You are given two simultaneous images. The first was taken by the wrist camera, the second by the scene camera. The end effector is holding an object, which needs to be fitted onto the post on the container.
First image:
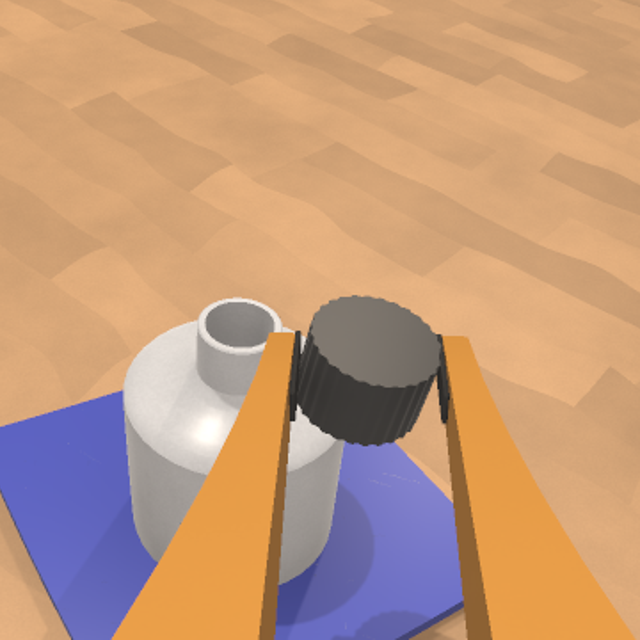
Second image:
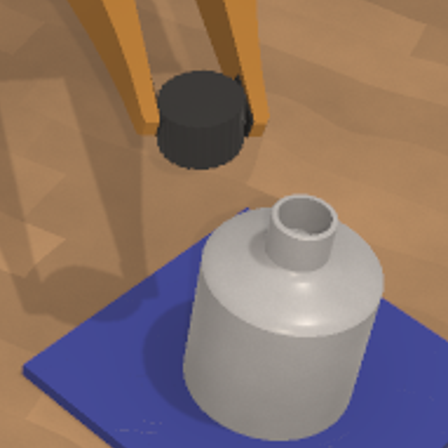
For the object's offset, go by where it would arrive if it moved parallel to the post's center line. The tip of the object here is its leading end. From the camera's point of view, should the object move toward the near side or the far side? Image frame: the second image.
Toward the near side.
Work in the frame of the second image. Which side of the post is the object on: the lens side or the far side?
the far side
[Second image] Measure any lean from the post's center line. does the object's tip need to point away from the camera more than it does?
no
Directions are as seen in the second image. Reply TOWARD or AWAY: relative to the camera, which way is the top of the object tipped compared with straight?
TOWARD
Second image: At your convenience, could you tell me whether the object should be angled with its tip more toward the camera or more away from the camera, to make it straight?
Toward
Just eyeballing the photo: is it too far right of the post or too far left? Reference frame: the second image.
It's too far left.
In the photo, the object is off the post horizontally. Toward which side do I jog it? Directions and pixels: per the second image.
The right side
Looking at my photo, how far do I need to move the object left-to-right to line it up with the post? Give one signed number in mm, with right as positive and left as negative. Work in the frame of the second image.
+33.6 mm
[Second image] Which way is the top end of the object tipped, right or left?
It's tipped left.
